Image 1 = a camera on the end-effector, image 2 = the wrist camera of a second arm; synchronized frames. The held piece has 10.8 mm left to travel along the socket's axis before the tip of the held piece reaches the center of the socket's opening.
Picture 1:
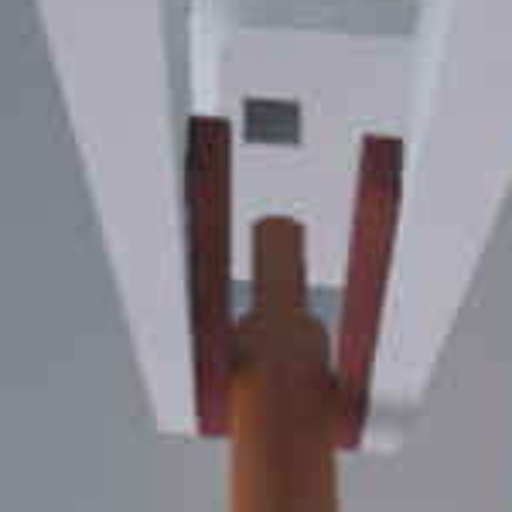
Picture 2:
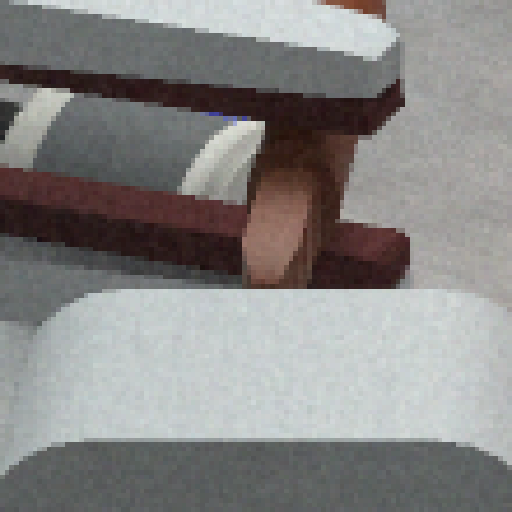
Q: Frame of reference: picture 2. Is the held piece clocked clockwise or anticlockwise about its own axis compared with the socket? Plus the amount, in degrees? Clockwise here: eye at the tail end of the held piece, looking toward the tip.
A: 1° anticlockwise

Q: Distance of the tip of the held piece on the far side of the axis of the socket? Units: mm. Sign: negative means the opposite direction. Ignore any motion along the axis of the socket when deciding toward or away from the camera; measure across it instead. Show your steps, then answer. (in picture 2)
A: Picture 2: tip at [265, 299], socket at [223, 395]
Picture 1: tip at [276, 222], socket at [273, 122]
Let g be the gap along the axis, d the offset away from picture 2's camera, and s the offset to the right in picture 2
s ≈ 1.2 mm
In picture 2 it looks 4.9 mm out along the axis: 0.47 g - 0.88 d + 0.01 s = 4.9
In picture 1 it looks 0.5 mm across the axis (right is positive): 0.98 d + 0.18 s = 0.5
Solving: g = 10.9 mm, d = 0.3 mm
Answer: 0.3

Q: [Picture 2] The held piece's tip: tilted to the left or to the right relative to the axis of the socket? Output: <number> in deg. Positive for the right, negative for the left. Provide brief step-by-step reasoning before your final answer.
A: Tip at [265, 299]
30 mm back along its center line: [327, 80]
If it were straight, that would be at [300, 61]
The difference has a component of 29.4 px to the right
At about 17.57 px/mm, that's 29.4 / 17.57 = 1.7 mm
Its tail end leans asin(1.7 / 30) = 3° that way, so its tip points to the left
Answer: -3

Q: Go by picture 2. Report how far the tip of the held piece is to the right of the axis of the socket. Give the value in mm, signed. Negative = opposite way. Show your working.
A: Tip at [265, 299], socket at [223, 395]
Gap along the axis ≈ 10.8 mm
Pushed straight in, it lands at [249, 405]
Its miss has a component of 26.7 px to the right
Scale that way ≈ 21.84 px/mm
Offset = 26.7 / 21.84 = 1.2 mm
Answer: 1.2

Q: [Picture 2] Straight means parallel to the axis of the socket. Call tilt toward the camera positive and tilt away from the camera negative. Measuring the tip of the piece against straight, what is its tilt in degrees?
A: +2°

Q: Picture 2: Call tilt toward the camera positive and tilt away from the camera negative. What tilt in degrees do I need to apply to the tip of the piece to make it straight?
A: -2°
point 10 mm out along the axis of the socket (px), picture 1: [270, 200]
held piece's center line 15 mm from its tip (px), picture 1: [281, 364]
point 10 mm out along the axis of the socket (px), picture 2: [239, 297]
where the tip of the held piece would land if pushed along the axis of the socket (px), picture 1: [279, 138]

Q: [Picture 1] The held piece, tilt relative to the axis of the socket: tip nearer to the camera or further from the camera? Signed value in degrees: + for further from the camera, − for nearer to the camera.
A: -3

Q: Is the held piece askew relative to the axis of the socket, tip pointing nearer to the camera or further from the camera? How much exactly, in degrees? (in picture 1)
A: 3° nearer
